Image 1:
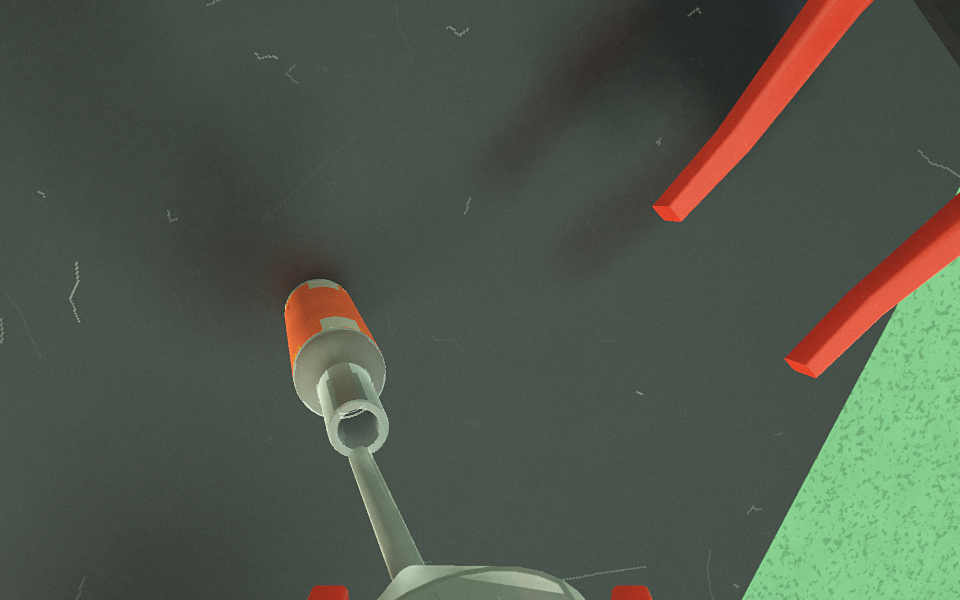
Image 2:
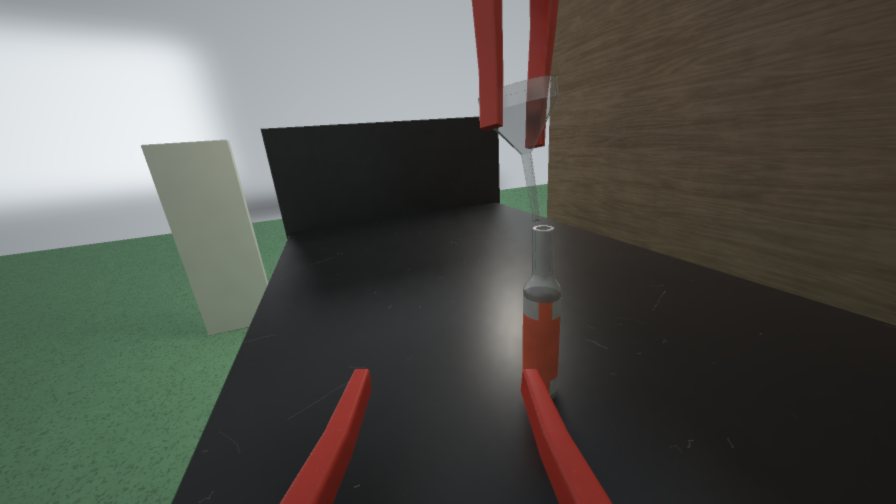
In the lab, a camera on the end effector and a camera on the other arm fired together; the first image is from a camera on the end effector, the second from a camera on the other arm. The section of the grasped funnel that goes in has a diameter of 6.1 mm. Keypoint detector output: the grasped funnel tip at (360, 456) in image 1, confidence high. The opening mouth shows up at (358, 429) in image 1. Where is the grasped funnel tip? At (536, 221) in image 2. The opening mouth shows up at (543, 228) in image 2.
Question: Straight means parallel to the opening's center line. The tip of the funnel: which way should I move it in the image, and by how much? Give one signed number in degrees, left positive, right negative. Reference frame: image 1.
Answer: -3°

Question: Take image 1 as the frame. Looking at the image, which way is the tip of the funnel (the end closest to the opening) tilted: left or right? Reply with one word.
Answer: left

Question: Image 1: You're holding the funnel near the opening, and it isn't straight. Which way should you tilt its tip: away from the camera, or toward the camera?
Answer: away

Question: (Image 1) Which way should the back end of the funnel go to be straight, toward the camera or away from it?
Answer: Toward the camera, by 9°.

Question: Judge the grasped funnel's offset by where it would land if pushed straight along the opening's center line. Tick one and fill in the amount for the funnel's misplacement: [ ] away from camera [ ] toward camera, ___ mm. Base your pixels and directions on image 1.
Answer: Away from camera, 4.5 mm

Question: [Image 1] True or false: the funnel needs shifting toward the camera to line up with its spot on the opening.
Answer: True

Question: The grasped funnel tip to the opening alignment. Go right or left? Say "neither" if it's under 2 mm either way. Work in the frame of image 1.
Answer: neither
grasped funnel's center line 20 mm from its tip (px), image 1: (381, 508)
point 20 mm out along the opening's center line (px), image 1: (370, 465)
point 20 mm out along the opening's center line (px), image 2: (544, 196)
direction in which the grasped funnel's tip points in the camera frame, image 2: [0.23, 0.93, 0.28]
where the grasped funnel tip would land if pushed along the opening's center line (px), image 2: (536, 226)
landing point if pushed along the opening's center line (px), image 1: (358, 450)
